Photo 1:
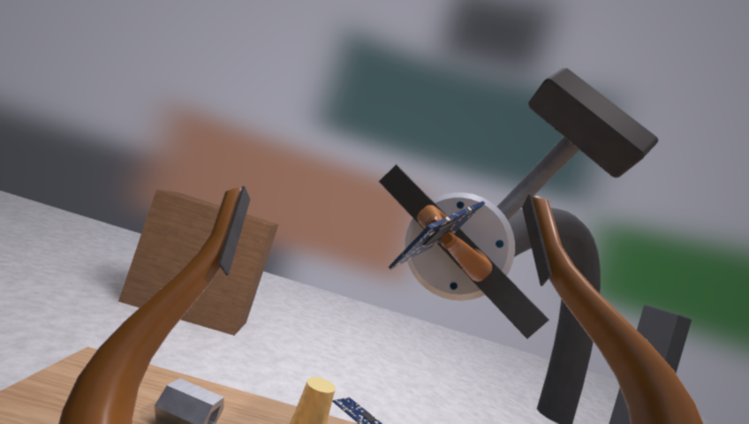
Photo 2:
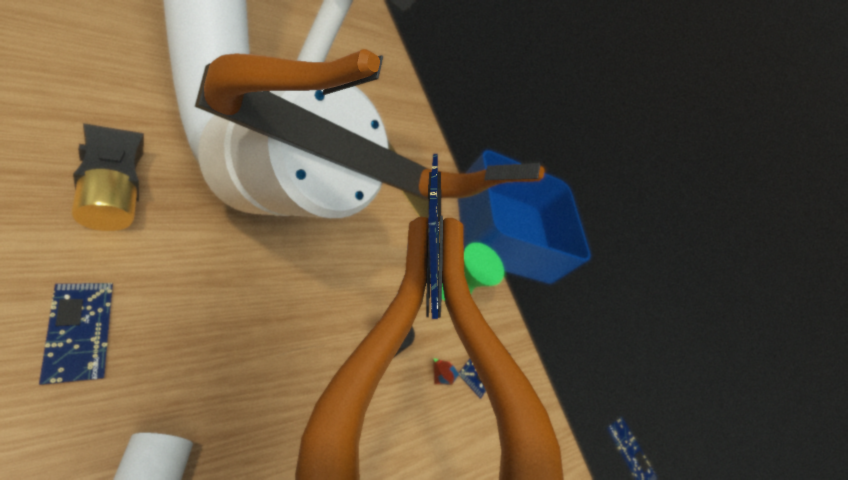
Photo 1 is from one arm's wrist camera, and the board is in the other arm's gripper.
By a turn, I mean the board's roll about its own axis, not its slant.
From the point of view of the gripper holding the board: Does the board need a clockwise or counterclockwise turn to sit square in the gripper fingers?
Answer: clockwise
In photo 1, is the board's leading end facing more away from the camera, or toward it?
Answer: toward
